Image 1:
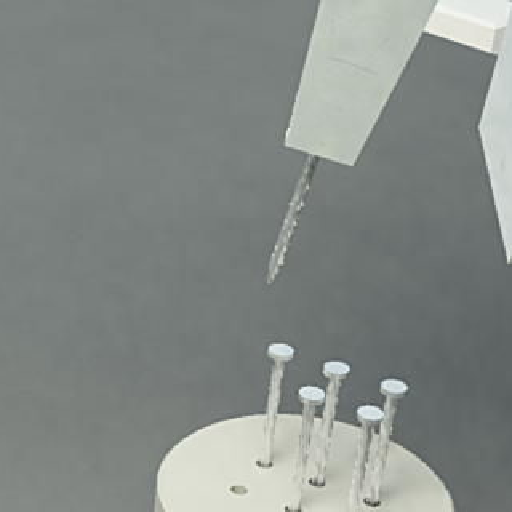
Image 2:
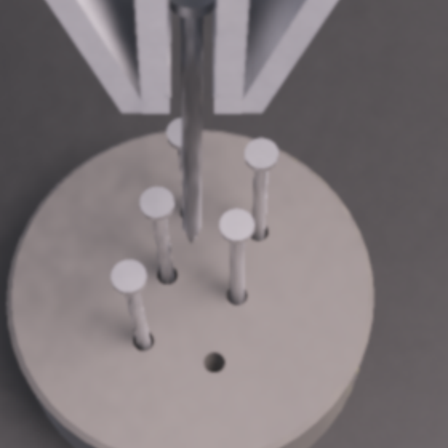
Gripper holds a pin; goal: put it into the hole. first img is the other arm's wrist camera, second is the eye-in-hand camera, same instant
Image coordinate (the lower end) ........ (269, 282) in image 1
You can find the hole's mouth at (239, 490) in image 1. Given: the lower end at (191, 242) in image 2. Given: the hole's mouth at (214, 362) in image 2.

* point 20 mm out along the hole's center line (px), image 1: (253, 388)
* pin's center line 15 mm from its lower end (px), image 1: (298, 200)
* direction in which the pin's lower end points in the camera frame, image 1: [-0.21, 0.77, 0.60]
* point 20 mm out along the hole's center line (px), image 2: (211, 308)
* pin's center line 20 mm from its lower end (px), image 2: (191, 113)
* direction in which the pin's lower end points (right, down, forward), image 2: [0.00, 0.57, 0.82]
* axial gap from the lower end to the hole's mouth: 39 mm
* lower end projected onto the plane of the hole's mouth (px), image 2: (202, 362)
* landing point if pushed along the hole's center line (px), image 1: (240, 485)
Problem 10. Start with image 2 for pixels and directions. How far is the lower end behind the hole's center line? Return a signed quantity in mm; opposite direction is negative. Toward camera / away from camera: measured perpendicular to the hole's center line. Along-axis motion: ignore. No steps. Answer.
0
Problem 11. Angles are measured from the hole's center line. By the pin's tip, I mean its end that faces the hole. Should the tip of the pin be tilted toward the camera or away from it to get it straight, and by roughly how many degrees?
Away from the camera, 10°
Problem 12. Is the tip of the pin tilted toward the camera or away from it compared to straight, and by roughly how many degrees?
Toward the camera, 10°
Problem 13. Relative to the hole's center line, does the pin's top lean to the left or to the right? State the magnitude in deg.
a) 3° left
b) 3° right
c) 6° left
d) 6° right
b
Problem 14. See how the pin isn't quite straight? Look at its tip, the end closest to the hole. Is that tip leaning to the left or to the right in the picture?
Left
